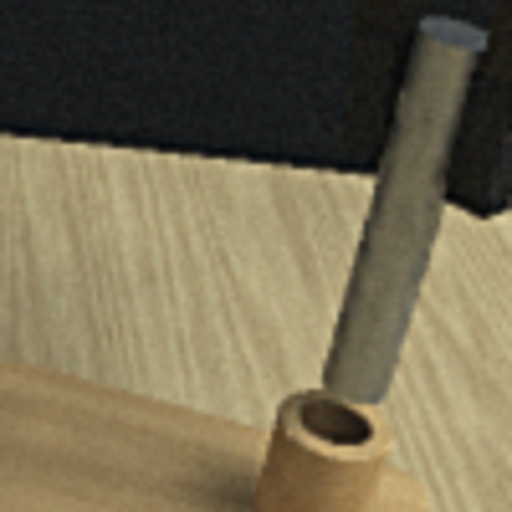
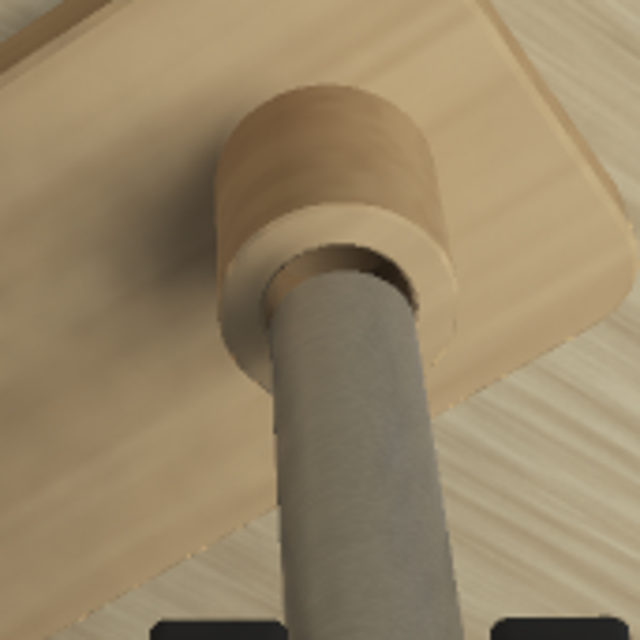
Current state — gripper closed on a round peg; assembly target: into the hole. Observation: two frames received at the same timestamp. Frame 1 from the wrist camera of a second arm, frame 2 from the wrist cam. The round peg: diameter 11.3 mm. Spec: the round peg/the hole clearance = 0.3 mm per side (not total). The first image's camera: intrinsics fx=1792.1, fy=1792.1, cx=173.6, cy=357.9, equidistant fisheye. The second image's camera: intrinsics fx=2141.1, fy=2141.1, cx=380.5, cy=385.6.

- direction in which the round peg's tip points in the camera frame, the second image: [-0.07, -0.56, 0.82]
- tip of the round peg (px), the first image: (354, 385)
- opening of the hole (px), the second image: (339, 311)
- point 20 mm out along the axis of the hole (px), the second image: (354, 459)
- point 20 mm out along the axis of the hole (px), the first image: (366, 320)
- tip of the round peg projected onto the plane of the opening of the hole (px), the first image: (344, 418)
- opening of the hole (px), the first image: (336, 422)
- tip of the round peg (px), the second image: (342, 333)
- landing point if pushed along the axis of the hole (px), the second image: (338, 288)
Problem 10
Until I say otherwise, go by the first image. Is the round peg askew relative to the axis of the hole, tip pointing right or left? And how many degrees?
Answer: 0 deg
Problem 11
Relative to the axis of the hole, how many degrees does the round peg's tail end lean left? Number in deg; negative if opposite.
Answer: 0
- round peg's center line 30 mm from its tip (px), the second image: (368, 583)
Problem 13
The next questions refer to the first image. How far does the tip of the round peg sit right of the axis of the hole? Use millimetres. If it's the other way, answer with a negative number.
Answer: 1.1
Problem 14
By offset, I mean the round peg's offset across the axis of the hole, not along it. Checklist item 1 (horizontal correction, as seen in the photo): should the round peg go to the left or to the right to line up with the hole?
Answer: Left
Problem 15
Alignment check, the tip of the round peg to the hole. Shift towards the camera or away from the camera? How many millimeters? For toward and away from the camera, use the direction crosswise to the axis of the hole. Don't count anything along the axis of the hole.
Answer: towards, 1.9 mm
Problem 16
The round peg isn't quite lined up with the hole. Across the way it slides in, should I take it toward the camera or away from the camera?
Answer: toward
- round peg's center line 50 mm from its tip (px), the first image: (435, 110)
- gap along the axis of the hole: 6.7 mm
